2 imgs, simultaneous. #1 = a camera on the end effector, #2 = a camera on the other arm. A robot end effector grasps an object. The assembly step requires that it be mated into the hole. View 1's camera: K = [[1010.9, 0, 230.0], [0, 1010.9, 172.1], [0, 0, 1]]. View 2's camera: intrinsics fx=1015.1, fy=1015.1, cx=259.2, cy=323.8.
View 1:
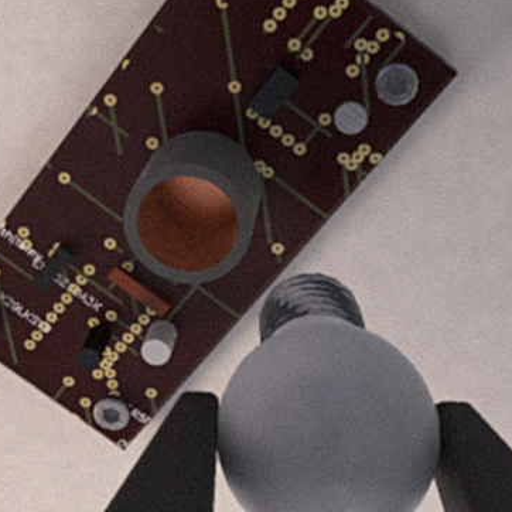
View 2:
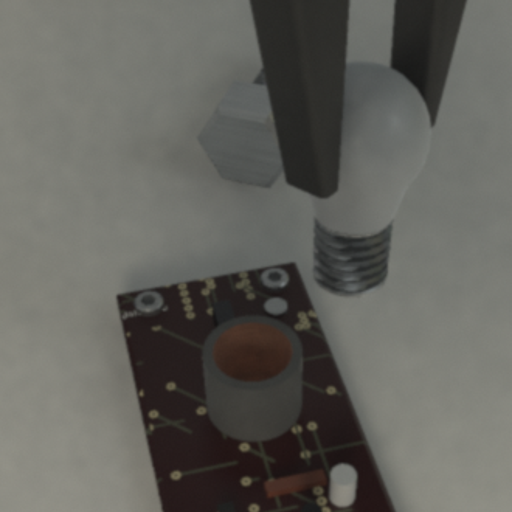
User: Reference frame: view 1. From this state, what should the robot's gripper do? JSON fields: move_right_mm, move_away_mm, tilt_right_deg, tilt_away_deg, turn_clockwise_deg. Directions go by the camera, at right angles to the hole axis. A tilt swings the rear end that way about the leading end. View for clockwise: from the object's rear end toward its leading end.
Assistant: {"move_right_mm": -16.7, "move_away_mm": -3.9, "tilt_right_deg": -5, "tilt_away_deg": 5, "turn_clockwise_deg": 0}
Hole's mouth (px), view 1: (187, 224)
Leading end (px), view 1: (310, 319)
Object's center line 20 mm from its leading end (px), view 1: (323, 406)
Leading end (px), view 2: (349, 275)
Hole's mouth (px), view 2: (252, 351)
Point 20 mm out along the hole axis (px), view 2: (249, 258)
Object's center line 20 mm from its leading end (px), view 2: (356, 164)
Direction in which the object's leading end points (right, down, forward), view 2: [0.01, 0.77, 0.64]
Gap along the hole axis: 9 mm
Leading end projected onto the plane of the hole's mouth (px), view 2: (347, 315)
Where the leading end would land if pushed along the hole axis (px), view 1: (313, 284)
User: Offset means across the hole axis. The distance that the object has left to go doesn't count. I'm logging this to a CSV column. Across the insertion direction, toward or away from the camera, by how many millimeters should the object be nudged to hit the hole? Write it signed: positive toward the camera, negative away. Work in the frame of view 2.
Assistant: 8
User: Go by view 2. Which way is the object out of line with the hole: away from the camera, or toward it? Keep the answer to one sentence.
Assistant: It is out of line away from the camera.
